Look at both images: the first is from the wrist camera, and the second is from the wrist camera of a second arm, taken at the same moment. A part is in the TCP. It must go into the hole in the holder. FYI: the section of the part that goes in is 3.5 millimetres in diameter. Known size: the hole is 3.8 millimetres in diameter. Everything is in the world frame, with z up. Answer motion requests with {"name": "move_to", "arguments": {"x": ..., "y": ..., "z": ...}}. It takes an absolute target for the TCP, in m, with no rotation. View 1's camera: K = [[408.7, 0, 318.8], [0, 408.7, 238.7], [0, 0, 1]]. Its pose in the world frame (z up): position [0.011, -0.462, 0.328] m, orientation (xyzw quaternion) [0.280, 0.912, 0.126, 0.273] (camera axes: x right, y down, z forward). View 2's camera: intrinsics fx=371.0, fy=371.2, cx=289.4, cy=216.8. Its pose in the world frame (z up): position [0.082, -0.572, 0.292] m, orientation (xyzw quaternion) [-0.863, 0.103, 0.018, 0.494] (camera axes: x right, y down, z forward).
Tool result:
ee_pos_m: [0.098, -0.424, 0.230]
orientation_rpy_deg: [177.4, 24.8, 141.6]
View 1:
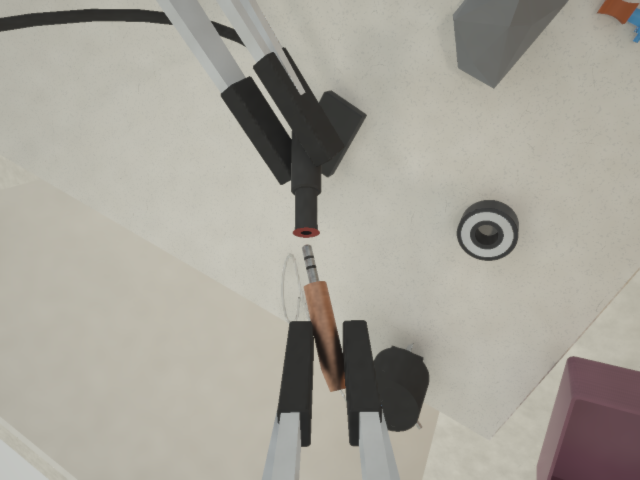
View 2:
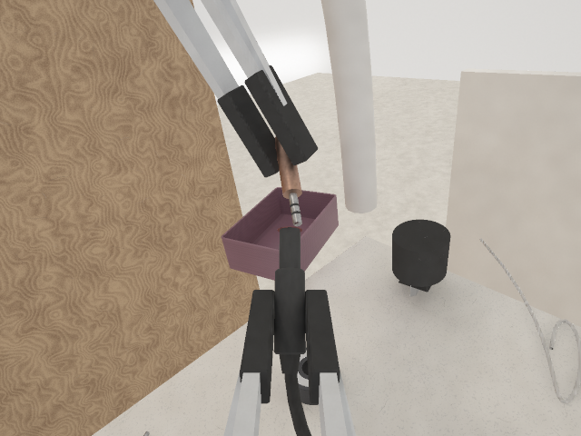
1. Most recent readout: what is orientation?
[177.4, 24.8, 141.6]
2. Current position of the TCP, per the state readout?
[0.098, -0.424, 0.230]
